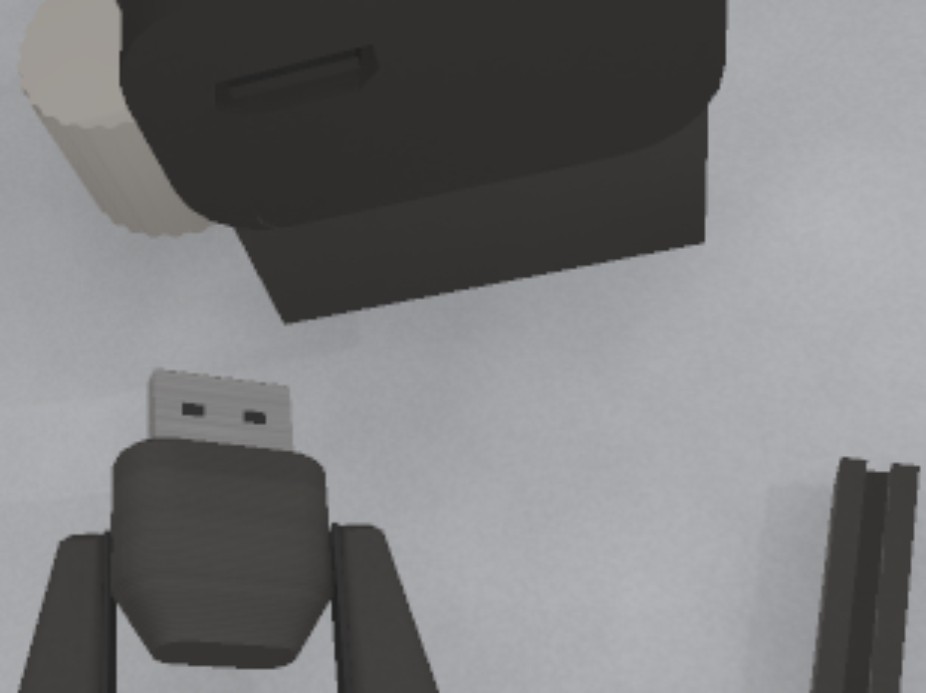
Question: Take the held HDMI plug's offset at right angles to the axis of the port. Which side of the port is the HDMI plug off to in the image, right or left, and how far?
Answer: Left, 8 mm

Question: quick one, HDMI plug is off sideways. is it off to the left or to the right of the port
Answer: to the left

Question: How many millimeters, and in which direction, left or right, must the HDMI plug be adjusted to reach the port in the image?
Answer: 8 mm, right

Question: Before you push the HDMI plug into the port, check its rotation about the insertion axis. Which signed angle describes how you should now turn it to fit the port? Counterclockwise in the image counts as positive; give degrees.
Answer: +35°

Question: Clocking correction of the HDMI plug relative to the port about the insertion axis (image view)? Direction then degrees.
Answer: CCW 35 deg

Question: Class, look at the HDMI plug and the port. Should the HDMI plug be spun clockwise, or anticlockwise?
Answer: anticlockwise

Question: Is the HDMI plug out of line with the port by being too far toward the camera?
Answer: No

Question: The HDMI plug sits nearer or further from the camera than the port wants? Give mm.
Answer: Further, 29 mm.
